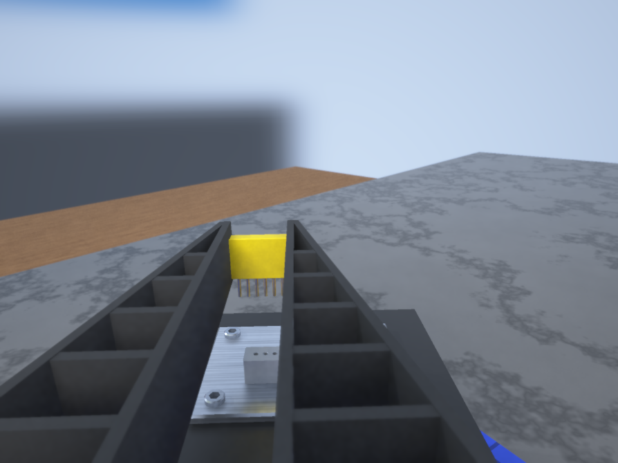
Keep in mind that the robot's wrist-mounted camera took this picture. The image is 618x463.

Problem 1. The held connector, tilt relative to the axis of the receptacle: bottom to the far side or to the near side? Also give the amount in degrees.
0°
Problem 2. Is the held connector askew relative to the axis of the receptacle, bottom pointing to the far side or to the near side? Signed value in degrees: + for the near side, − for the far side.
0
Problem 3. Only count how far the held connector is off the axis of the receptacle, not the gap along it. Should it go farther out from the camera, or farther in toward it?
Farther in toward the camera, 14.2 mm.
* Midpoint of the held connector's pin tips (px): (261, 295)
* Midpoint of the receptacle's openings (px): (279, 353)
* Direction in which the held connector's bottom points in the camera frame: [0.01, 0.95, 0.31]
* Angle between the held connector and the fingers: 91°
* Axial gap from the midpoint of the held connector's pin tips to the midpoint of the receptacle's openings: 10.4 mm
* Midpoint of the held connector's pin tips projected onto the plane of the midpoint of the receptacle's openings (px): (263, 326)
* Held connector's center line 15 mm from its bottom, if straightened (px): (259, 248)
